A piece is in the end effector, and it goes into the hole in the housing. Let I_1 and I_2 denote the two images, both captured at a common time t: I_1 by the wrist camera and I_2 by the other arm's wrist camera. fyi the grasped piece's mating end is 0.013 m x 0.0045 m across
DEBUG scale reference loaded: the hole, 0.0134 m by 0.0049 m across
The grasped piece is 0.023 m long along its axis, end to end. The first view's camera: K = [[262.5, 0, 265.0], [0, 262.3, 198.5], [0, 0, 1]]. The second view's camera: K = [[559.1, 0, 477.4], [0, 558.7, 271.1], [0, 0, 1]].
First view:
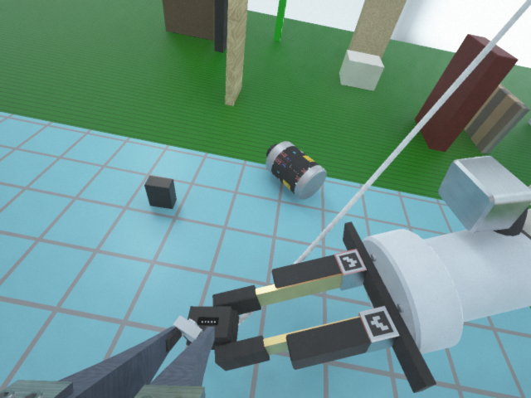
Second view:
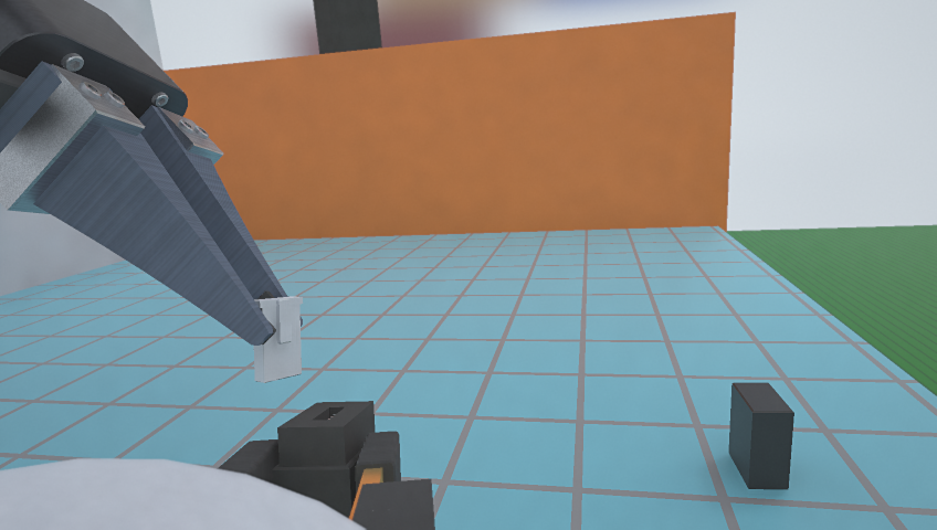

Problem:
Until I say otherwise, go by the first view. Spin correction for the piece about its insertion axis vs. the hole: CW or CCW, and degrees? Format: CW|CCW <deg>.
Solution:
CCW 27

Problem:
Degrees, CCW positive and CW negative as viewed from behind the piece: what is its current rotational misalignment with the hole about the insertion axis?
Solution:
-27°

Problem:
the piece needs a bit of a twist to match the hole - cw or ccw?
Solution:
ccw

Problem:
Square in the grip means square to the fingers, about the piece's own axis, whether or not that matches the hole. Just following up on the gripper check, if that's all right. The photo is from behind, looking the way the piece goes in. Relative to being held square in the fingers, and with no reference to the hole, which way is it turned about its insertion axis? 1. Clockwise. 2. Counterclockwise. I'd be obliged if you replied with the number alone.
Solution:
1

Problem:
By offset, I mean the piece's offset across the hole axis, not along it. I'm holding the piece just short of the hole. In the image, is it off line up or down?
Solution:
down

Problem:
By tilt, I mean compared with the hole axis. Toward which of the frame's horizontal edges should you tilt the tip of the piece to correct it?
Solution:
Toward the top edge

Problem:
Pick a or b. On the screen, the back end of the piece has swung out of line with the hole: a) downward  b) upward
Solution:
b
